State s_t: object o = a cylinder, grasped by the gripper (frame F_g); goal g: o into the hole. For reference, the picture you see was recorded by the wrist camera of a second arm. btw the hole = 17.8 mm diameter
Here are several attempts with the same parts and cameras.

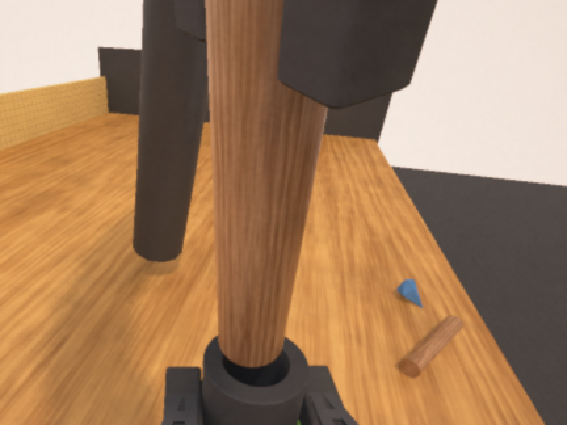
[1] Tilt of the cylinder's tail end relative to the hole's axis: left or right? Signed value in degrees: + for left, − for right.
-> 1
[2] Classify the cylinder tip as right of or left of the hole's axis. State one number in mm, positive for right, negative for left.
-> -2.0
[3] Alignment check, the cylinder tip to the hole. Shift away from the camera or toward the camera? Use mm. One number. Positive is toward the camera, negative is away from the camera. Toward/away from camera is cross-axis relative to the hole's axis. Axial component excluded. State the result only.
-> 2.8
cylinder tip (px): (250, 338)
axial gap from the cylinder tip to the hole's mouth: 4.7 mm

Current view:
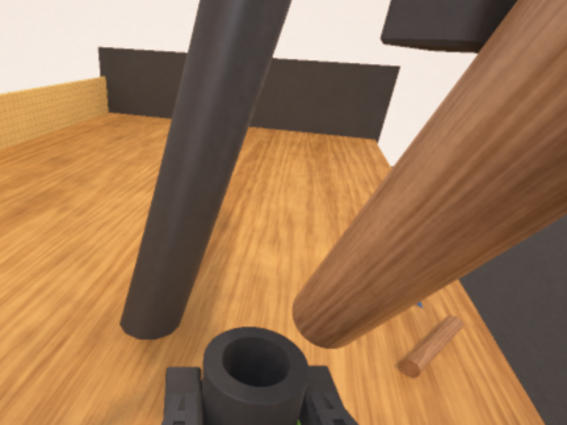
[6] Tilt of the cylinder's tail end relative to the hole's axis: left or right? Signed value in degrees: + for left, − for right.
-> -11
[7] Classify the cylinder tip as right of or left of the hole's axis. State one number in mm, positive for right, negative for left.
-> 14.8
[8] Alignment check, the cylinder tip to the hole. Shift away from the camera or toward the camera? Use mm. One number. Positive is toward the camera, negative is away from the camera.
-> 6.2
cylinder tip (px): (326, 314)
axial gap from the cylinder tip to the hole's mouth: 14.6 mm

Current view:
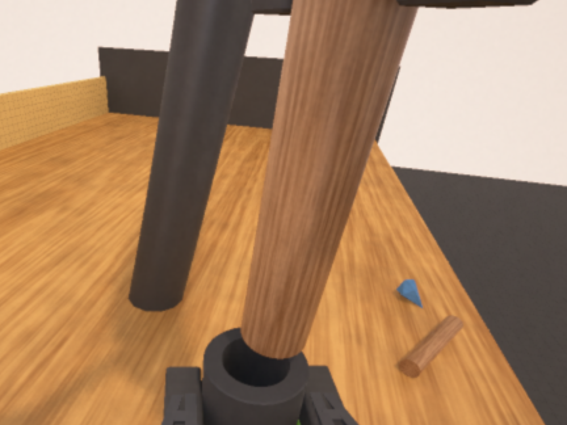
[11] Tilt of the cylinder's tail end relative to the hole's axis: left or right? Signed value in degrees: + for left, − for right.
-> -3
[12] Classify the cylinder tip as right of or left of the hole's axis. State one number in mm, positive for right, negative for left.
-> 3.4
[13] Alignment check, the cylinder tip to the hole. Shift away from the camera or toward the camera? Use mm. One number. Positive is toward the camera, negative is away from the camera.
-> 3.2
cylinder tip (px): (273, 331)
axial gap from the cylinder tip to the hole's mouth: 7.8 mm

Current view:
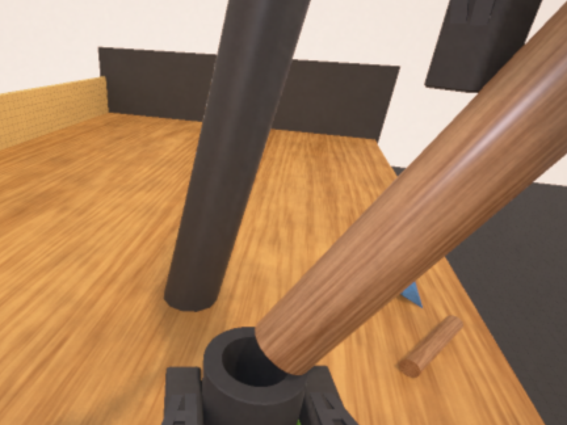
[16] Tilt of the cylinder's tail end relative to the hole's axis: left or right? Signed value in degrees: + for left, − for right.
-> -30
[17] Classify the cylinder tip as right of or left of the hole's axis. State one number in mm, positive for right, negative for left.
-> 6.1
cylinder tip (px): (282, 346)
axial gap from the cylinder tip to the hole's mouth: 5.2 mm

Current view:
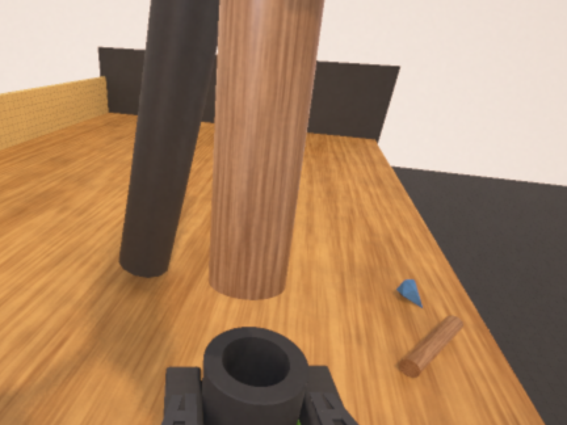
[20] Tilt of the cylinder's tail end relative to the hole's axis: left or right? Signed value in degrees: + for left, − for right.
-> 1
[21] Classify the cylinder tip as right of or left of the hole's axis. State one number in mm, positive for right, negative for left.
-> -4.3
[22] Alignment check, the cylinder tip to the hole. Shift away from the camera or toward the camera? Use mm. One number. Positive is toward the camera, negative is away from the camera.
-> -3.3
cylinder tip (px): (246, 281)
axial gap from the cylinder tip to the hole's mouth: 26.3 mm

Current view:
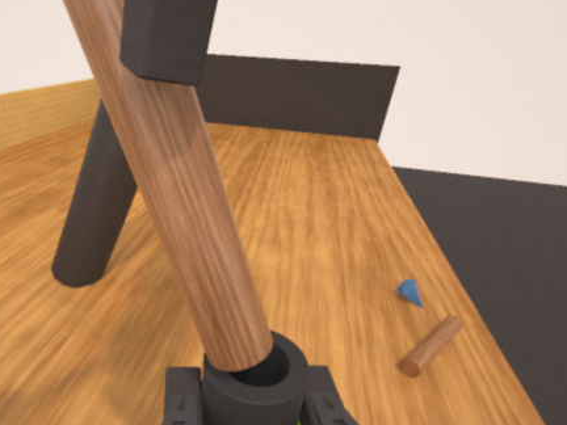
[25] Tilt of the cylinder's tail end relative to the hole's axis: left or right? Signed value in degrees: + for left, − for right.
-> 21
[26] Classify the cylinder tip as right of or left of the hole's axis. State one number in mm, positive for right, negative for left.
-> -4.3
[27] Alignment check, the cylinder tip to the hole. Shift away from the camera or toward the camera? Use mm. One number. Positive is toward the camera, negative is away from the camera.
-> -2.2
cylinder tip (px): (239, 347)
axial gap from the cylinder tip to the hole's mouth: 5.6 mm

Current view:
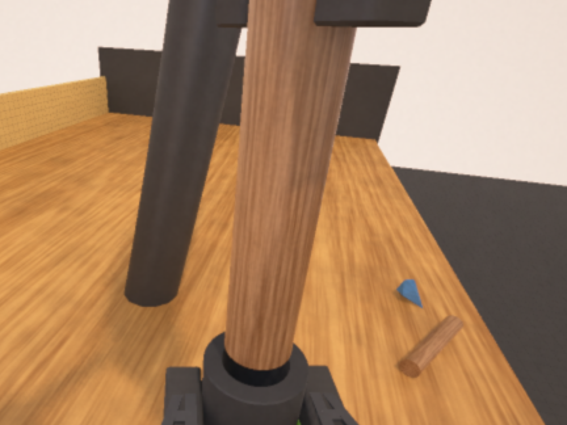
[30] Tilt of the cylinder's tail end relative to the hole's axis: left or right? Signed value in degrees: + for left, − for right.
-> 0
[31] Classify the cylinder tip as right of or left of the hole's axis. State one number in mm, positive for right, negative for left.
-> 0.0
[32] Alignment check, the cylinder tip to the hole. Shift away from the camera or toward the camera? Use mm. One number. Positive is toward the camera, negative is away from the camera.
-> 0.0
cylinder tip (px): (257, 344)
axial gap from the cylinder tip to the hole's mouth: 5.4 mm

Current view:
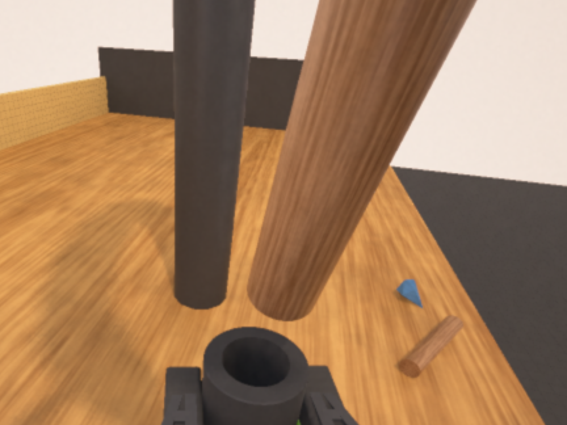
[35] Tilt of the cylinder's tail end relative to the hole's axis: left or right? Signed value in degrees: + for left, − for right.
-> -7
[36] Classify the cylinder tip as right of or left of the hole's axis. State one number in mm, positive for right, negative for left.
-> 3.7
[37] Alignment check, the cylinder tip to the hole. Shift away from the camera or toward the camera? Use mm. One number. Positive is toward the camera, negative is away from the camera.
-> 4.9
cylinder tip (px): (281, 291)
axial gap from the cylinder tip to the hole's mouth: 19.5 mm
